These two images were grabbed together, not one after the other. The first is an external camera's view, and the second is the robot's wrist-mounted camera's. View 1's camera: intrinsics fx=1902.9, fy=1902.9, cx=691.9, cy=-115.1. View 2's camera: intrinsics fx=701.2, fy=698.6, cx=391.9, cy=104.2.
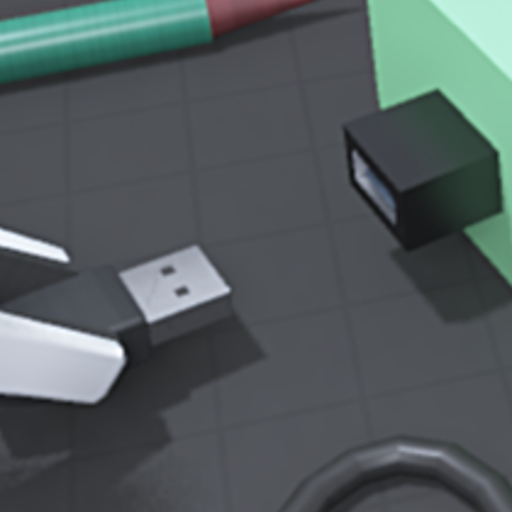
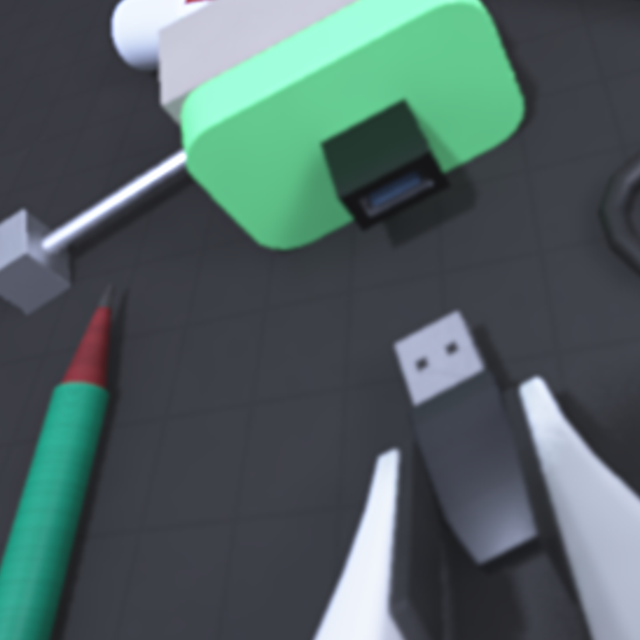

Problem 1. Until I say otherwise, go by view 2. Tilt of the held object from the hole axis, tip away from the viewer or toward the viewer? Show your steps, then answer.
Tip at (430, 332)
30 mm back along its center line: (502, 520)
If it were straight, that would be at (503, 524)
The difference has a component of 3.6 px toward the viewer
At about 2.63 px/mm, that's 3.6 / 2.63 = 1.4 mm
Its rear end leans asin(1.4 / 30) = 3° that way, so its tip points away from the viewer
Final answer: away
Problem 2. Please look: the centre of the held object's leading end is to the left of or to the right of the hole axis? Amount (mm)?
left, 3.2 mm
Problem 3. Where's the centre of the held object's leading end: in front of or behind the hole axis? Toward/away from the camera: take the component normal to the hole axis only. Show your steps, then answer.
View 2: tip at (430, 332), hole at (395, 192)
View 1: tip at (215, 279), hole at (374, 187)
Let g be the gap along the axis, d the offset away from view 2's camera, and s the offset to the right in view 2
s ≈ -3.2 mm
In view 2 it looks 23.4 mm out along the axis: 0.74 g + 0.67 d + 0.01 s = 23.4
In view 1 it looks 3.7 mm across the axis (down is positive): 0.65 d + 0.76 s = 3.7
Solving: g = 23.1 mm, d = 9.4 mm
Final answer: behind
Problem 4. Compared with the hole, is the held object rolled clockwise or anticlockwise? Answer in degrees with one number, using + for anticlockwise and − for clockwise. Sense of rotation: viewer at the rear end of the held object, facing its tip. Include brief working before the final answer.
Across its tip, its midline runs from (398, 350) to (462, 315)
Matched to the hole, that would run from (398, 349) to (463, 316)
So it's rolled about 1° anticlockwise
Final answer: 1
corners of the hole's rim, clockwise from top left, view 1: (353, 150), (392, 196), (395, 225), (356, 178)
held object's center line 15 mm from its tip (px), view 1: (111, 318)
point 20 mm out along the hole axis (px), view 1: (241, 240)
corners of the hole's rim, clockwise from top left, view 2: (358, 200), (421, 167), (431, 184), (370, 216)
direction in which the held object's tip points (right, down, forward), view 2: [-0.27, -0.57, 0.78]
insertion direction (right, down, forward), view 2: [-0.28, -0.60, 0.75]
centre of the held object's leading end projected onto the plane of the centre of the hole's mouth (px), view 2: (391, 229)
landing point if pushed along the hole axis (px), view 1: (365, 217)
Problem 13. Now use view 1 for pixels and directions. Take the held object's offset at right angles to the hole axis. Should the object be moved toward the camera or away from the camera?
toward the camera
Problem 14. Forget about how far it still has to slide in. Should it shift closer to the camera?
Yes
